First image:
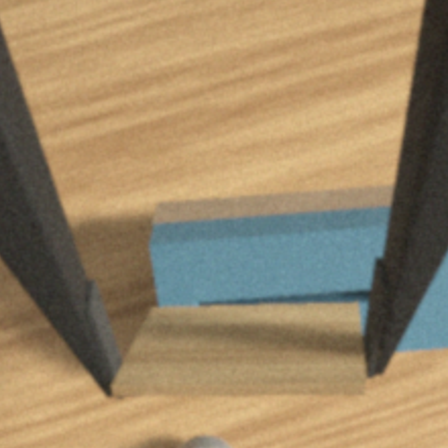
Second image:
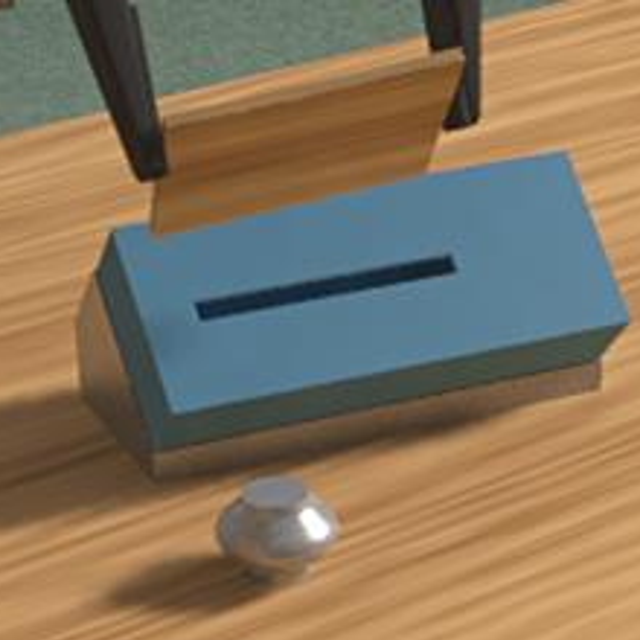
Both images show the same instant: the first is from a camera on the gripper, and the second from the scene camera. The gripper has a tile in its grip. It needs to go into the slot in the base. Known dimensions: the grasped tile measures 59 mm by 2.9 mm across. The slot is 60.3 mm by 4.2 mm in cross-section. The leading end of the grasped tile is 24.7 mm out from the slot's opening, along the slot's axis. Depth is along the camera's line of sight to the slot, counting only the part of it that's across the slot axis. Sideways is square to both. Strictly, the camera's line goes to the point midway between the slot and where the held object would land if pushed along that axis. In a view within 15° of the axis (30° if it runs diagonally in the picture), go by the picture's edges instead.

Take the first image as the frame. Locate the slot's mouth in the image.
(290, 302)
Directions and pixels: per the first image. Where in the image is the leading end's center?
(254, 309)
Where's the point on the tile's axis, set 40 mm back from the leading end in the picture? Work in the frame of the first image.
(239, 379)
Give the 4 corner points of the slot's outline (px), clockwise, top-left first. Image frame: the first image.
(196, 303), (382, 289), (382, 301), (198, 315)
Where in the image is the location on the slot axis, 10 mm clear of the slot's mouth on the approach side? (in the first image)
(293, 315)
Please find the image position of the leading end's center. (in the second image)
(288, 201)
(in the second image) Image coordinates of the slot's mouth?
(327, 287)
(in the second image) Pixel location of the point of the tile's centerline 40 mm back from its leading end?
(312, 101)
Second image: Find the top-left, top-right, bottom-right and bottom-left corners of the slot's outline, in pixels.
(193, 302), (449, 255), (456, 272), (199, 320)
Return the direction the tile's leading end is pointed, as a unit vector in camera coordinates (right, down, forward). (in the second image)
[-0.14, 0.27, 0.95]
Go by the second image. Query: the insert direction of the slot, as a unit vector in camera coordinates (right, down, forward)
[-0.27, 0.30, 0.92]
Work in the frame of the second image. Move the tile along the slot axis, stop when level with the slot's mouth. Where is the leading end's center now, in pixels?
(260, 258)
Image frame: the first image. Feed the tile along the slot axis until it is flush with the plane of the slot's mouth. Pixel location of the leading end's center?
(250, 277)
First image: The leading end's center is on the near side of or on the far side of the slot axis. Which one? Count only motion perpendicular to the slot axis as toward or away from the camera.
near side
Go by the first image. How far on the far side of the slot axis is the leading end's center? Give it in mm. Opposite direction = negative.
-10.9
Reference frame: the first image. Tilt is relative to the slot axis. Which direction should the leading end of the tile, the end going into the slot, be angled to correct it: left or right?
left
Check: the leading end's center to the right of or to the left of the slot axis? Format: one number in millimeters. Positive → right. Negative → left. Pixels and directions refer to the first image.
-11.2
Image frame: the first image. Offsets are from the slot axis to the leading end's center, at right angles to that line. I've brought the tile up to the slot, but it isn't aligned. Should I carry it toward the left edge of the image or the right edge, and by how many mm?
The right edge, 11.2 mm
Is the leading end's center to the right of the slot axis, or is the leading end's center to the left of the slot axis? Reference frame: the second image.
left
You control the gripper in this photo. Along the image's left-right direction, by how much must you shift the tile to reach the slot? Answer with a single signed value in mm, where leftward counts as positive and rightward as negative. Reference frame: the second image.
-15.5 mm
